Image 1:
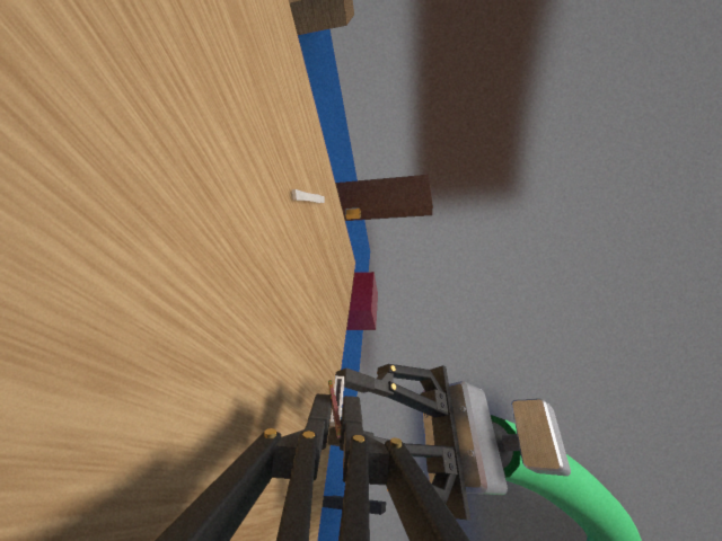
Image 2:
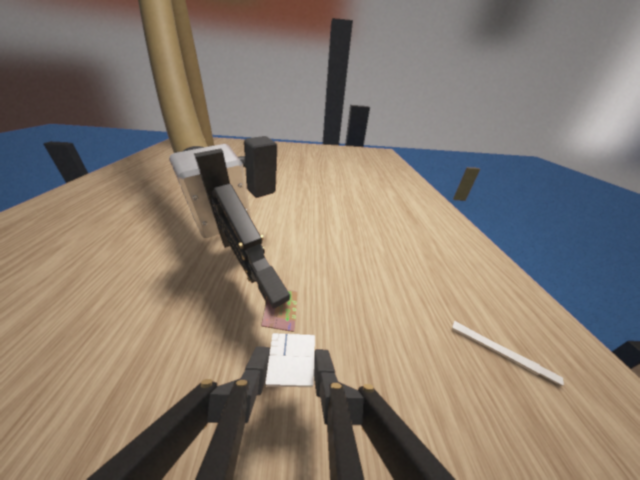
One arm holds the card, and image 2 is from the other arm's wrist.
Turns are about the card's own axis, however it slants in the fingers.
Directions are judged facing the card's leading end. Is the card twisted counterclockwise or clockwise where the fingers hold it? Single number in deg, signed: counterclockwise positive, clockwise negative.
-19
